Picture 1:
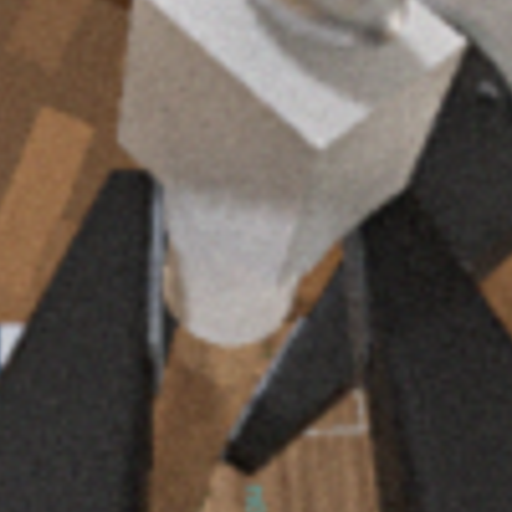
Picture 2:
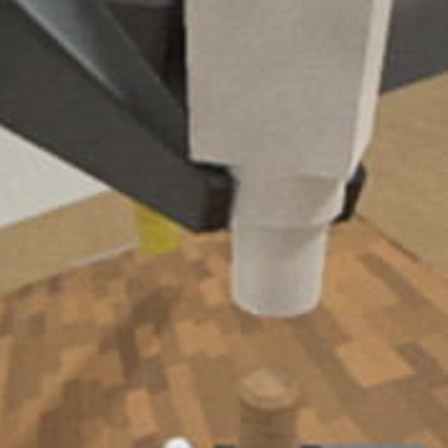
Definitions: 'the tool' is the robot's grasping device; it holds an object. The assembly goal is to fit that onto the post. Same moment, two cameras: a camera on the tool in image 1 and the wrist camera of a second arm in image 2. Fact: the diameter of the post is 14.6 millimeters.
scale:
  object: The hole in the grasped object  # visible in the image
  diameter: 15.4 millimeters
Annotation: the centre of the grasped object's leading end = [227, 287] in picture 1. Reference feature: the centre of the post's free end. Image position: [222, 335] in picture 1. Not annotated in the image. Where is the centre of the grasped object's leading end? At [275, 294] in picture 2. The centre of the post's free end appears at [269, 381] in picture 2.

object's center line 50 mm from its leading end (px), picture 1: [287, 66]
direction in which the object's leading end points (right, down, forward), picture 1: [-0.12, 0.62, 0.77]
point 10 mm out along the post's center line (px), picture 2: [270, 347]
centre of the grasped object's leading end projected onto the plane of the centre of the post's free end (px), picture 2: [272, 369]
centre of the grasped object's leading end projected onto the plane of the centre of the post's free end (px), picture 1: [203, 354]
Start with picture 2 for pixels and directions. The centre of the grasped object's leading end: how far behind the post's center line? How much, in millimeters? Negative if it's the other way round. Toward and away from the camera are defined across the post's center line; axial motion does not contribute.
4.8
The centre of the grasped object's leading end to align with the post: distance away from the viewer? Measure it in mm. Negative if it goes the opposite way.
-4.8
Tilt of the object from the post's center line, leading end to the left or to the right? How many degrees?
left, 2°
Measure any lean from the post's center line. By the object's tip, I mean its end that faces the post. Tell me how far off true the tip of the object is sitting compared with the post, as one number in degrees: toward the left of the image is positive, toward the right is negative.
2°
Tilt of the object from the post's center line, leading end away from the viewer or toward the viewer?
toward
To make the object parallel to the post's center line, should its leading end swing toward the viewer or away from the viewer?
away
